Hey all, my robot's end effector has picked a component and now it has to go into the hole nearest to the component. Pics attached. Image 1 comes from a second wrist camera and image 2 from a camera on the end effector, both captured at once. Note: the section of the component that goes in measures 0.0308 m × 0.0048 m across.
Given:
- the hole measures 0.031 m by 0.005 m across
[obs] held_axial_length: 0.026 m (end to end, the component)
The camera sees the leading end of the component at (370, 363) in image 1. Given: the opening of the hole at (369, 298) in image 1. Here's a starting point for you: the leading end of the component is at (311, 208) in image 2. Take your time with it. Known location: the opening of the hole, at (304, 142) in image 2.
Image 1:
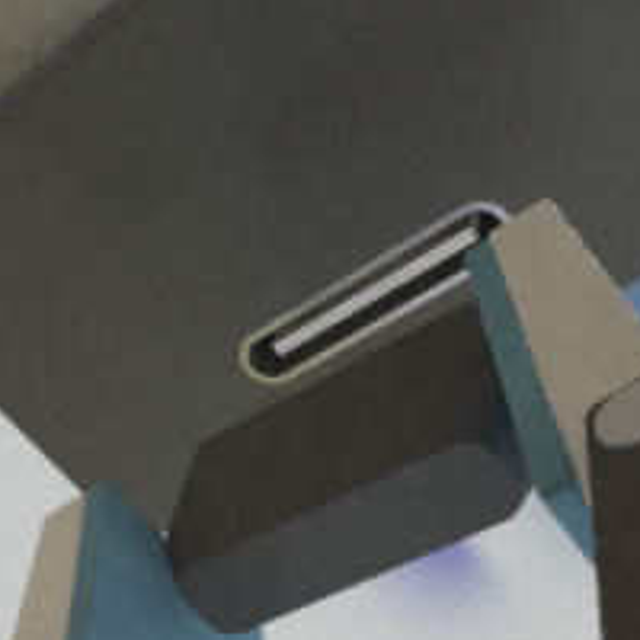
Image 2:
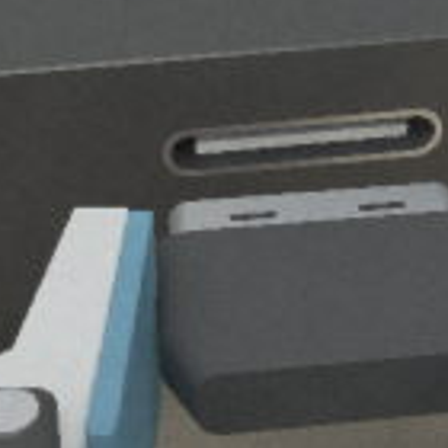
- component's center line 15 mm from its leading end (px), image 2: (336, 305)
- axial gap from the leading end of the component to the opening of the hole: 13 mm
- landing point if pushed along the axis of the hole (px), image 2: (295, 140)

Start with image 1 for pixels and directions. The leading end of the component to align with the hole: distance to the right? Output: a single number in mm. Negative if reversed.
-1

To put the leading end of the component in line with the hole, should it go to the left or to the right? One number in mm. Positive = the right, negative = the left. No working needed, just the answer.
-1

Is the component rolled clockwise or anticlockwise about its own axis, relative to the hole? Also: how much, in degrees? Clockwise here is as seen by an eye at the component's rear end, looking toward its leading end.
2 degrees clockwise

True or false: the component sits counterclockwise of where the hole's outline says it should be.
False.
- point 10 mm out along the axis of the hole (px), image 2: (317, 196)
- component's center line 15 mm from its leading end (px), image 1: (354, 459)
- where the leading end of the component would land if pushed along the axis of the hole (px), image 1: (381, 297)
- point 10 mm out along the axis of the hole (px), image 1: (360, 350)
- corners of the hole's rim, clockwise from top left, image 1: (240, 349), (484, 202), (512, 241), (269, 382)

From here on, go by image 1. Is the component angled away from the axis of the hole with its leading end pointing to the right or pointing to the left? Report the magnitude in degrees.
0 degrees

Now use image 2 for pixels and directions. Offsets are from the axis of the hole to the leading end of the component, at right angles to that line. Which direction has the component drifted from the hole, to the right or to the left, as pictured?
It has drifted to the left.
